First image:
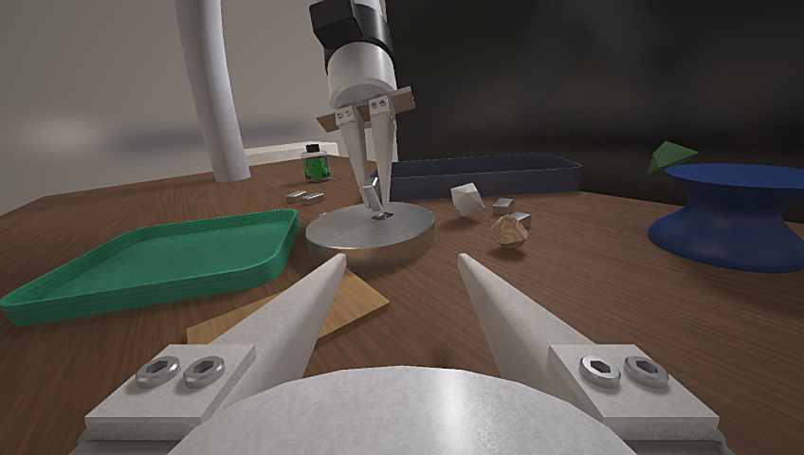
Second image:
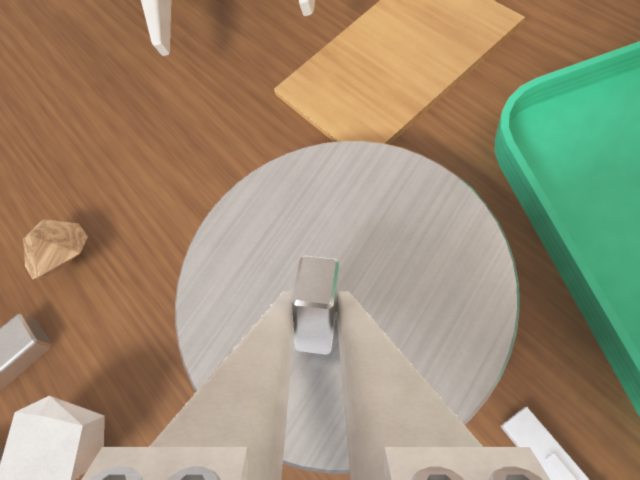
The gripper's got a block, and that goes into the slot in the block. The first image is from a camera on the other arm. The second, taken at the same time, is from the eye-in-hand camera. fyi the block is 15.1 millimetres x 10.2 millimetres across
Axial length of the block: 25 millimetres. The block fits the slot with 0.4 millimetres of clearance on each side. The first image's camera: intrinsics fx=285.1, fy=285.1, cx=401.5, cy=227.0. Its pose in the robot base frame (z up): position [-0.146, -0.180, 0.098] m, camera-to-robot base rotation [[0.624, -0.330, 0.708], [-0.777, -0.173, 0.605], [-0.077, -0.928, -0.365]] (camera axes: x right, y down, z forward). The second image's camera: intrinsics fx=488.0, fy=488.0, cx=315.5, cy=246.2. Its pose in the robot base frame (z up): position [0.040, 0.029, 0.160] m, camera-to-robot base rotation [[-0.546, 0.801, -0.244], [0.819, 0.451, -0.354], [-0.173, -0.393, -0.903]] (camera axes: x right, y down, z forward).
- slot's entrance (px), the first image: (382, 216)
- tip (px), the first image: (379, 206)
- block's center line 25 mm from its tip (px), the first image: (370, 182)
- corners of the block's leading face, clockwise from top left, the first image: (376, 203), (385, 202), (382, 210), (373, 211)
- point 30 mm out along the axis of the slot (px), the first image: (379, 181)
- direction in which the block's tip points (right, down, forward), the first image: [0.26, 0.78, 0.57]
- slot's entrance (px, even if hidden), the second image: (307, 311)
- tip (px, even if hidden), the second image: (316, 330)
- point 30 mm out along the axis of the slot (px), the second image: (284, 278)
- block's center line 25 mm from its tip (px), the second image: (316, 280)
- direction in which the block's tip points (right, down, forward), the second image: [0.00, 0.63, 0.78]
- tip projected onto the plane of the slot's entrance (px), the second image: (319, 335)
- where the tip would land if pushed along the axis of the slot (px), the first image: (380, 213)
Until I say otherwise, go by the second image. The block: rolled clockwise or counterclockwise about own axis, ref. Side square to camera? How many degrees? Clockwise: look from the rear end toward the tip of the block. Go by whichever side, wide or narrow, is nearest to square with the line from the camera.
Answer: clockwise, 8°
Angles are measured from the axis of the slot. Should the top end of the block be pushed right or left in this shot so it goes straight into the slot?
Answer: Left.
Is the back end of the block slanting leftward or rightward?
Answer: It slants rightward.
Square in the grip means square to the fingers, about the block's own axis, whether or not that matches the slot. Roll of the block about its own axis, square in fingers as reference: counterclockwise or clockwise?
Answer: clockwise
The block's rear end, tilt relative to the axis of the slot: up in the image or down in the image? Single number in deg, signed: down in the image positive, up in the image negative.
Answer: -15
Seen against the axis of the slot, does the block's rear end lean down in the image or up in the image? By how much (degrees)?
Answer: up, 15°
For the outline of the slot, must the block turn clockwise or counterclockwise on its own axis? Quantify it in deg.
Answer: clockwise, 27°
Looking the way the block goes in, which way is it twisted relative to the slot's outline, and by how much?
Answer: Counterclockwise, 27°
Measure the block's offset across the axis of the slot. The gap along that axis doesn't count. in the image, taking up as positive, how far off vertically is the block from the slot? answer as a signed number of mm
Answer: -7.5 mm
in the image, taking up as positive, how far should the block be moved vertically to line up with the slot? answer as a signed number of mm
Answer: +7.5 mm
